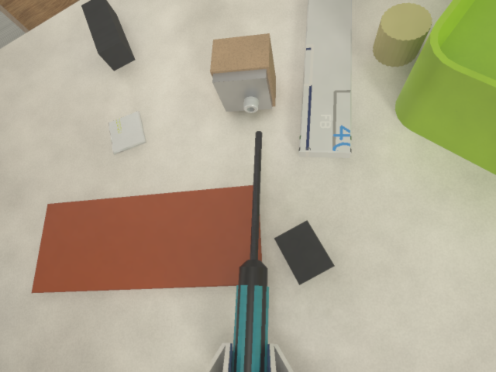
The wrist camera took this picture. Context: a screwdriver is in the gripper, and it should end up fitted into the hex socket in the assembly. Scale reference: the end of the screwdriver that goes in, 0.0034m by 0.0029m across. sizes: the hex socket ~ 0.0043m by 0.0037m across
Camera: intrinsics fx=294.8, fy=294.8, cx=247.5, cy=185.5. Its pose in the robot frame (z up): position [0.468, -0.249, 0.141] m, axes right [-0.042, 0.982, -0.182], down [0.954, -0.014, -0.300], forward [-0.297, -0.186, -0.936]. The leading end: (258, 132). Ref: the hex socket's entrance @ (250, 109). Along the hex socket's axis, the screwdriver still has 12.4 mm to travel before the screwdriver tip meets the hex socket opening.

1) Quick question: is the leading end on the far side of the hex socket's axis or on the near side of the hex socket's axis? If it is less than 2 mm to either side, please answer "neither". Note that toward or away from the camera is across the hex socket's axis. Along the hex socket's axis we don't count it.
neither

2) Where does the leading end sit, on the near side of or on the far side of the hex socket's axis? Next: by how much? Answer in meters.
0.0000 m

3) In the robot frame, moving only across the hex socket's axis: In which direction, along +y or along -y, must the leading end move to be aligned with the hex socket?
-y

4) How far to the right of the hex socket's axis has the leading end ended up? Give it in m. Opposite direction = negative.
0.0044

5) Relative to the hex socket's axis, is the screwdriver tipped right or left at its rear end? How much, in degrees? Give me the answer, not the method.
0.3° left

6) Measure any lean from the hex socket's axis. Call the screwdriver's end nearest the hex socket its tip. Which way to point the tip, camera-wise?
Toward the camera.

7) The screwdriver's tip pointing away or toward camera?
away

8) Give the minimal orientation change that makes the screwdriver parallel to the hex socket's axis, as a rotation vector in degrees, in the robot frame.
[0, 3, 0]

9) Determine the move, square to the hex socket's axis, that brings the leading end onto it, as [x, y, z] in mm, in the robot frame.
[0.0, -4.3, 0.8]

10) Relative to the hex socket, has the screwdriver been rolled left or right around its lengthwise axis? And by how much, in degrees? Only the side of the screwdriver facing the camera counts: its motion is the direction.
Unclear from this view: probably between 26.0° left and 37.0° right. A closer look or another angle would help.

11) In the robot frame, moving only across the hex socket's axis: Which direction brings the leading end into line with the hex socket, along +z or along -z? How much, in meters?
0.0008 m +z

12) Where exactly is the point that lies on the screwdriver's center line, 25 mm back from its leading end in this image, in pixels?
(257, 180)

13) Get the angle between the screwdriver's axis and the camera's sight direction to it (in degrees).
59.4

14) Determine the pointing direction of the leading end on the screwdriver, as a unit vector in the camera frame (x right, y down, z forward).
[0.05, -0.94, 0.35]

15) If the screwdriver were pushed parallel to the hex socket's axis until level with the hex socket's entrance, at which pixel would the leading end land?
(259, 109)

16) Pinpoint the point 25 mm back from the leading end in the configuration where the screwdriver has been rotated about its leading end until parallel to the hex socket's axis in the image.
(257, 180)

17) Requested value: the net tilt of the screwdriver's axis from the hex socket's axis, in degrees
2.9
